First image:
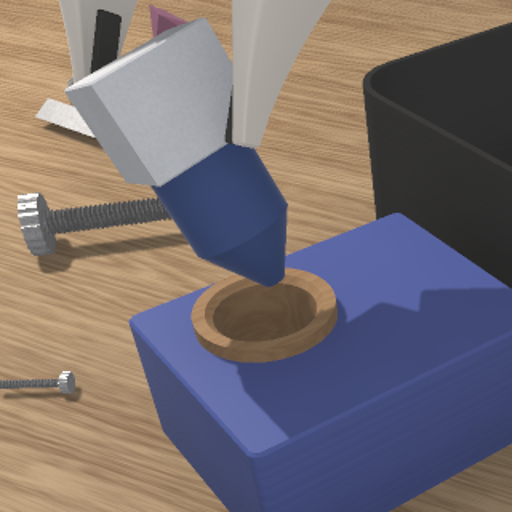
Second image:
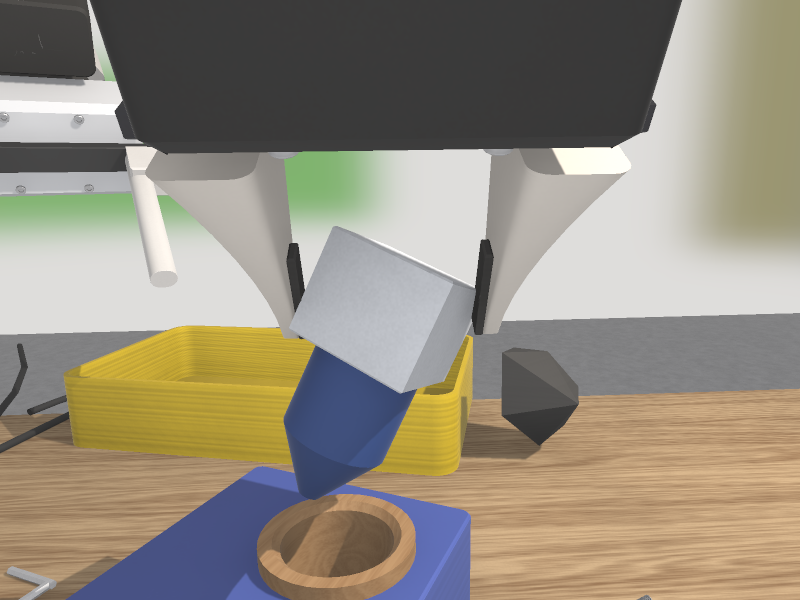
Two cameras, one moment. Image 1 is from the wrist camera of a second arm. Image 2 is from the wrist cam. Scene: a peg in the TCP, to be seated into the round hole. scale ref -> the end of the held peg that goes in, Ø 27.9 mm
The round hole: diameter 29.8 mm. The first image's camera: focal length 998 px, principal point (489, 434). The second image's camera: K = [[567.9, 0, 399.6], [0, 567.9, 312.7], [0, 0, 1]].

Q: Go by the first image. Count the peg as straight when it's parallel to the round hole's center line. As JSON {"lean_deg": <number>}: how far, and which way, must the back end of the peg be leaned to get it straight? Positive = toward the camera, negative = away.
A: {"lean_deg": 15}

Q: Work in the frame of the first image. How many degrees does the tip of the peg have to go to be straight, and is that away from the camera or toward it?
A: 15°, away from the camera

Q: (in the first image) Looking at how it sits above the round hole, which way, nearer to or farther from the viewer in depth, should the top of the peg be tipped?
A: Toward the viewer

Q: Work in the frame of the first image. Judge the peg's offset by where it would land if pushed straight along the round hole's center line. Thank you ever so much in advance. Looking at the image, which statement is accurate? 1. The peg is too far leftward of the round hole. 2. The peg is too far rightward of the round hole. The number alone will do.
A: 2

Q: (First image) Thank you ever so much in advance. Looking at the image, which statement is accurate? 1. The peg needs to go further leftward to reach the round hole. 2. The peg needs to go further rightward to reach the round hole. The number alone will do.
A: 1

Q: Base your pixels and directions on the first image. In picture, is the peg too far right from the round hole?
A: Yes

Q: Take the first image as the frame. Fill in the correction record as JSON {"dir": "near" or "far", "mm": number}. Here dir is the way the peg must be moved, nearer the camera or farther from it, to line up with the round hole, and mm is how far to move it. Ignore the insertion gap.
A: {"dir": "far", "mm": 5.8}

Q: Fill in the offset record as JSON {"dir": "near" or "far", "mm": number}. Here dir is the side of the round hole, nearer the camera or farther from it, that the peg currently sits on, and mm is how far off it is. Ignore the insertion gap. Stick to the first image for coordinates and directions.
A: {"dir": "near", "mm": 5.8}

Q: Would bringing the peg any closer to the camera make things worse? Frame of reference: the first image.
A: Yes

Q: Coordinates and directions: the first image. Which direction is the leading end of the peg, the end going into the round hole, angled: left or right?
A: right

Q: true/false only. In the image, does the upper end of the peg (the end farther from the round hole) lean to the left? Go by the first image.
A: true
